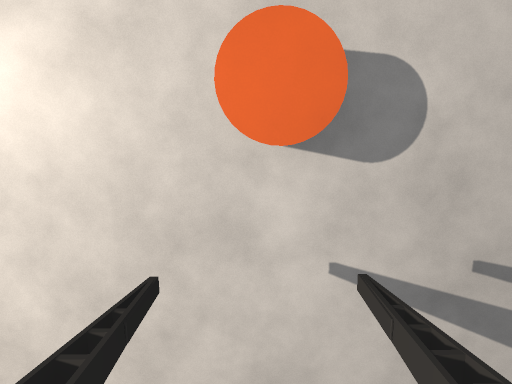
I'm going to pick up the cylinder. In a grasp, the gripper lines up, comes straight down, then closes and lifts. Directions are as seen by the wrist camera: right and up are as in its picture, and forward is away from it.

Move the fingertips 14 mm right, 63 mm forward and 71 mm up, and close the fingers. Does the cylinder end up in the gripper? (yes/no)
no

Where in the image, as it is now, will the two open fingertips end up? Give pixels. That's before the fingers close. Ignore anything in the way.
[210, 146] and [346, 144]

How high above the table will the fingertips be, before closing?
15 mm

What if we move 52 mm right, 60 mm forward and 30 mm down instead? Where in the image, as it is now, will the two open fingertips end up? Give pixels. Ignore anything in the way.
[270, 302] and [407, 300]

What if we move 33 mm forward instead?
[178, 266] and [337, 264]

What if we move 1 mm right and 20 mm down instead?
[160, 328] and [358, 326]
